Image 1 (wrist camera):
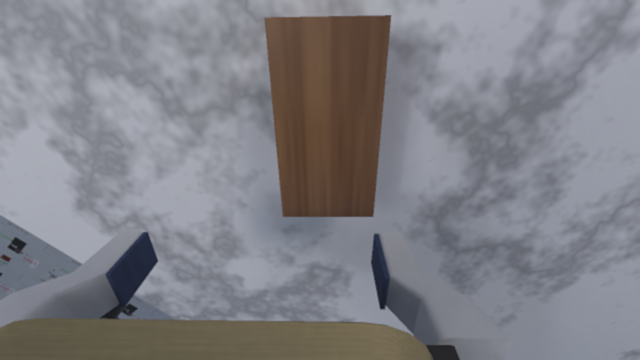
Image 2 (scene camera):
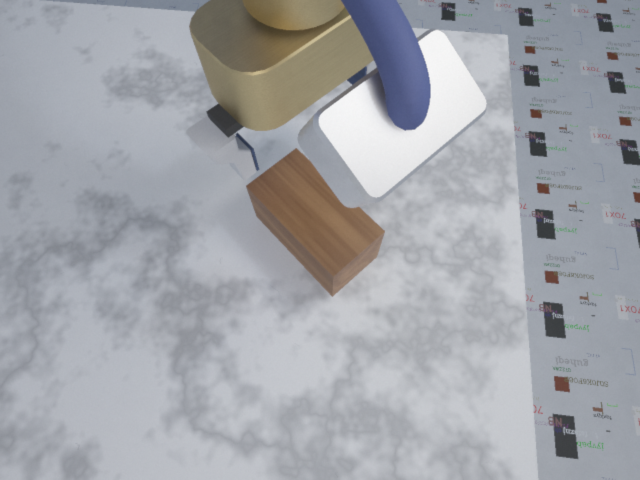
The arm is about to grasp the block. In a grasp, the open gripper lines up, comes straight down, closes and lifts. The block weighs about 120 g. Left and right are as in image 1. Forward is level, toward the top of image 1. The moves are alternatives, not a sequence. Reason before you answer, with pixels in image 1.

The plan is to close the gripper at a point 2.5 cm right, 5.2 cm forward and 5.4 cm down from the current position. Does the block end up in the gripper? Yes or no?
Open fingertips: (236, 86) and (417, 85)
Their height above the table: 2.6 cm
Way in: clear.
The fingers overlap it by 2.2 cm from their tips.
Width at the pads: 4.5 cm
Once gripped, the pads press on it head-on.
Weight: about 120 g
Center of mass: (327, 118), 1.6 cm horizontally from the middle of where it's gripped
The pads can hold that.
Answer: Yes

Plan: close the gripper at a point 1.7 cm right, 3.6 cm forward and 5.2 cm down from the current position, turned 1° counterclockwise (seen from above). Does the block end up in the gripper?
Open fingertips: (224, 121) and (398, 116)
Their height above the table: 2.8 cm
Way in: clear.
The fingers overlap it by 2.0 cm from their tips.
Width at the pads: 4.5 cm
Once gripped, the pads press on it head-on.
Weight: about 120 g
Center of mass: (327, 118), 0.2 cm horizontally from the middle of where it's gripped
The pads can hold that.
Answer: Yes

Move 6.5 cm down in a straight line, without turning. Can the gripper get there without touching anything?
Path of the gripper's tip: (262, 247) to (284, 173)
Height above the table: 8.0 cm to 1.5 cm
After 3.3 cm, a finger hits the block at (364, 190).
Answer: No.
